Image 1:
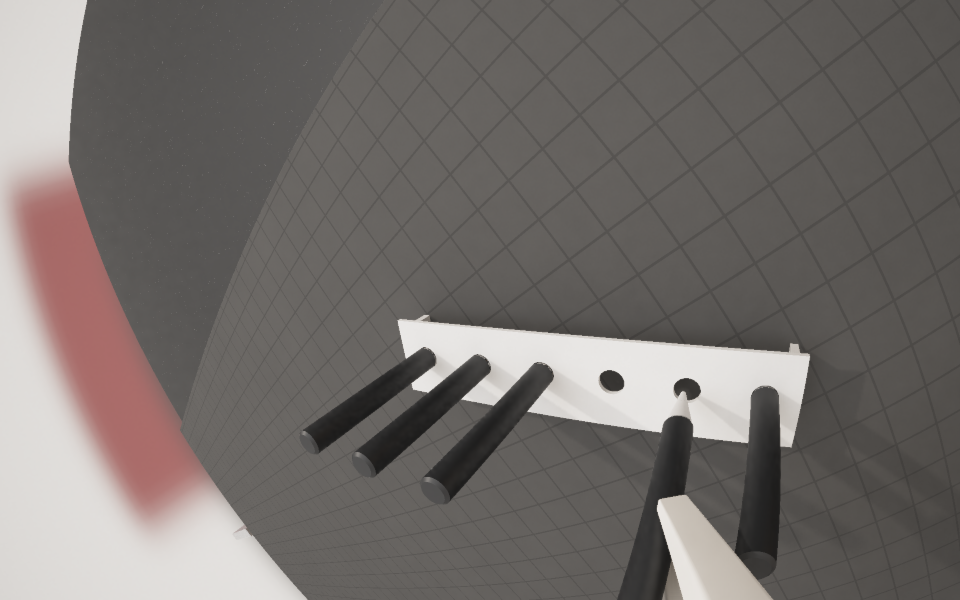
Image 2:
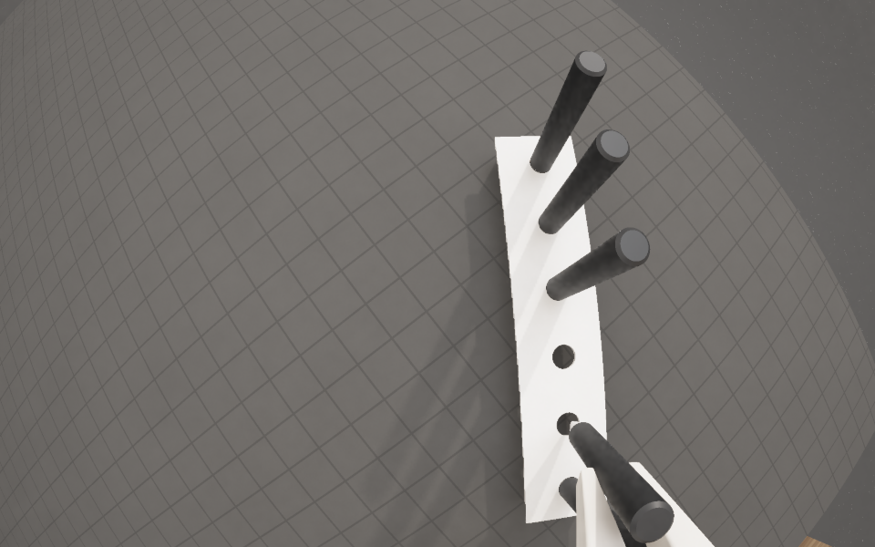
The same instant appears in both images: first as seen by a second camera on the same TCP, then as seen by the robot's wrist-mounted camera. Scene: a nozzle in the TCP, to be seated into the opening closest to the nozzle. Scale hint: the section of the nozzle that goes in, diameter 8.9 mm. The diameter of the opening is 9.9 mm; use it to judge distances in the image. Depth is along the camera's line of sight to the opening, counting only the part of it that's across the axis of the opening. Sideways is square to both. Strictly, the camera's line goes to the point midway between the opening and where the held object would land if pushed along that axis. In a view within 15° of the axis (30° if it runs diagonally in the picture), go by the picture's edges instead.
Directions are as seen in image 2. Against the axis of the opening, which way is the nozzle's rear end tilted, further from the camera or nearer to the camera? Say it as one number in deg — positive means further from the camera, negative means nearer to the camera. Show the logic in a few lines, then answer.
If it were straight, the nozzle would be seen about 21° from end-on
It's seen about 19° from end-on
Its rear end leans 21 - 19 = 2° nearer to the camera, so its leading end points further from the camera
Answer: -2
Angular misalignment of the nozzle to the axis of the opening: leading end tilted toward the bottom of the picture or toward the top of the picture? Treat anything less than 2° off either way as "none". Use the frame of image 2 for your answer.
up
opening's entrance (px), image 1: [686, 390]
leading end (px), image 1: [683, 393]
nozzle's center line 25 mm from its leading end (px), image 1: [675, 445]
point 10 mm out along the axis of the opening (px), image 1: [682, 406]
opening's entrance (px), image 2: [568, 424]
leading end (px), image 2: [572, 423]
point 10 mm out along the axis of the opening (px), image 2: [575, 428]
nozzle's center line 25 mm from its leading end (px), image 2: [587, 441]
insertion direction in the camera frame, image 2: [0.00, 0.16, 0.99]
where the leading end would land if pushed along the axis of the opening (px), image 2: [570, 422]
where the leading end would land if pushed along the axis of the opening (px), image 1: [684, 388]
